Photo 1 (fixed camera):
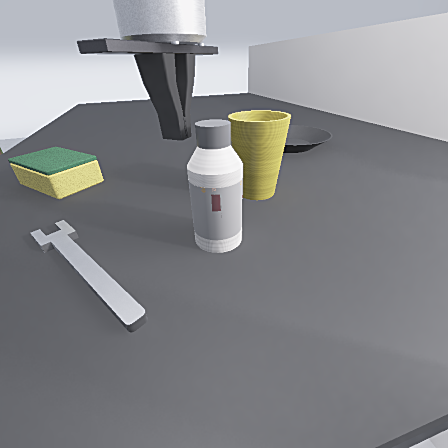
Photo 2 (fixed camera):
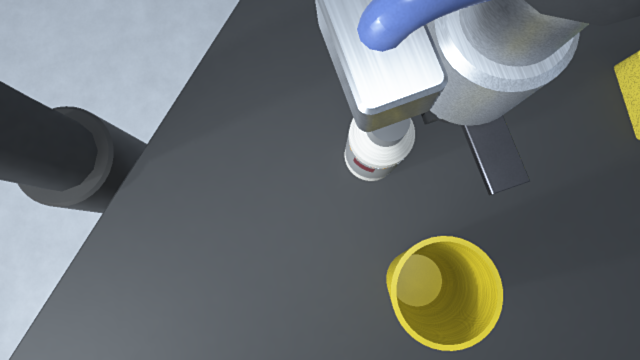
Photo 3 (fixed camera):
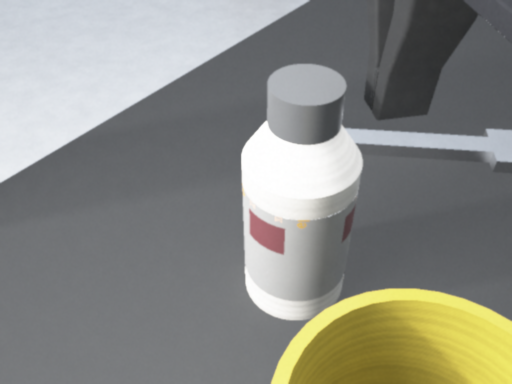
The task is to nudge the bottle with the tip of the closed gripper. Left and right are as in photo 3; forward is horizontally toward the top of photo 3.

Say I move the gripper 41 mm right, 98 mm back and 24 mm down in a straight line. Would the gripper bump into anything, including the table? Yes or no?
No
